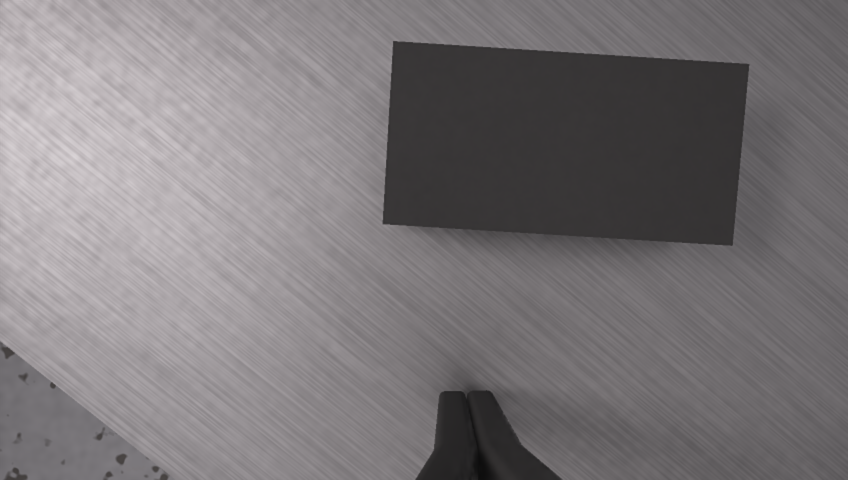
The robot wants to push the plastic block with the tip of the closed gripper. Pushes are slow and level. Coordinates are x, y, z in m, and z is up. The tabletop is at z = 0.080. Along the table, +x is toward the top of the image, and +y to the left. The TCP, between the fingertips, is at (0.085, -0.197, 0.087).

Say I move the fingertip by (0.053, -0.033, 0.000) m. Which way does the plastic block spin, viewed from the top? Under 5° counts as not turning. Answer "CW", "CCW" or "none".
CCW

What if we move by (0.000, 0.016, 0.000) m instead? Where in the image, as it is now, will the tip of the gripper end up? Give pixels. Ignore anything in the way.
(400, 410)

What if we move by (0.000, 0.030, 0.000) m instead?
(341, 410)
